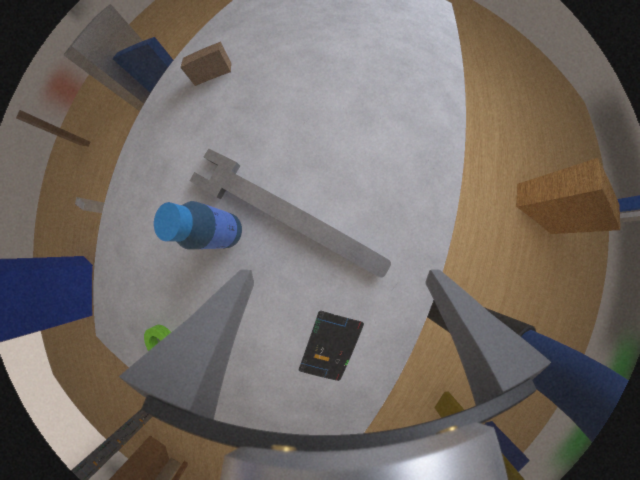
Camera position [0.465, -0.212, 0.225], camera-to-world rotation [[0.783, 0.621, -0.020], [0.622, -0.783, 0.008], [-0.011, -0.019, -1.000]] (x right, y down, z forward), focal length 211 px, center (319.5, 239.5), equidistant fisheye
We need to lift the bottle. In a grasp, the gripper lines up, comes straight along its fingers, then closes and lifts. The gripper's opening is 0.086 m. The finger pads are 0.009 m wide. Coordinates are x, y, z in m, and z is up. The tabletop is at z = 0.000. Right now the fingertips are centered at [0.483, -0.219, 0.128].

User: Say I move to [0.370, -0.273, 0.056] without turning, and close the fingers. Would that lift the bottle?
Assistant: Yes.
